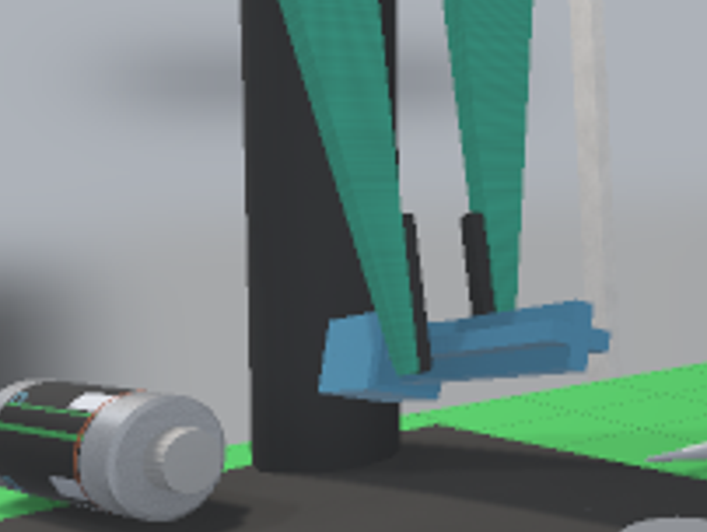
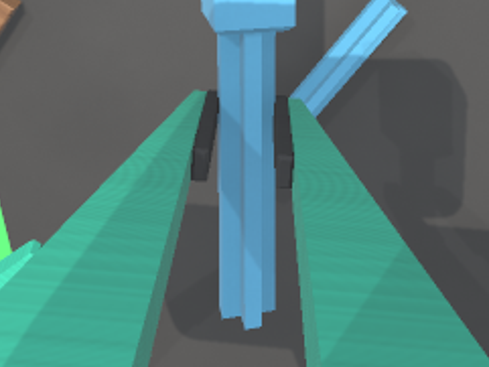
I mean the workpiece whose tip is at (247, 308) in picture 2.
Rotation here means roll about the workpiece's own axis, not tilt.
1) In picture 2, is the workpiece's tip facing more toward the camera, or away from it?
away

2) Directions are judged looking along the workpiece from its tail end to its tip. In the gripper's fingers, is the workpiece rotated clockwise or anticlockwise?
anticlockwise

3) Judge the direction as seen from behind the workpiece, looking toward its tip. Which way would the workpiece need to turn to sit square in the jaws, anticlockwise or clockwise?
clockwise

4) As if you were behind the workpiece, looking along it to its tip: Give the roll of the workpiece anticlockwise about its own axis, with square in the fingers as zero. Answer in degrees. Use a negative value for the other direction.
15
